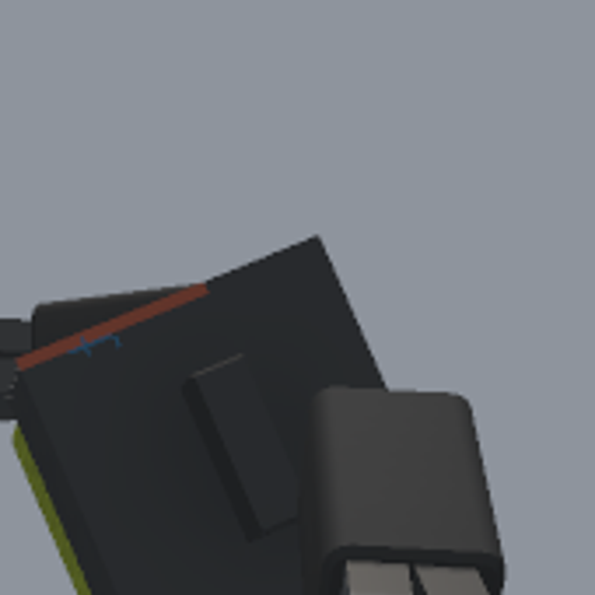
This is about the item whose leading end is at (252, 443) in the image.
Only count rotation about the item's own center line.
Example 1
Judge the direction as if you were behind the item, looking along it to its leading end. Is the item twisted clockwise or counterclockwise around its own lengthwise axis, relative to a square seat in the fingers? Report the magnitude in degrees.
clockwise, 24°

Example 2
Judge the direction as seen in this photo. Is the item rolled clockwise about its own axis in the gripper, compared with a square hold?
no

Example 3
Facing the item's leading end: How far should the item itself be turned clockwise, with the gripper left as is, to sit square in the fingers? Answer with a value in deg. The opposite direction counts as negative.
24

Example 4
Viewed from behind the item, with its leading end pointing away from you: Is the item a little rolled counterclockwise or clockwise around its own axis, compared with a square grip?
clockwise
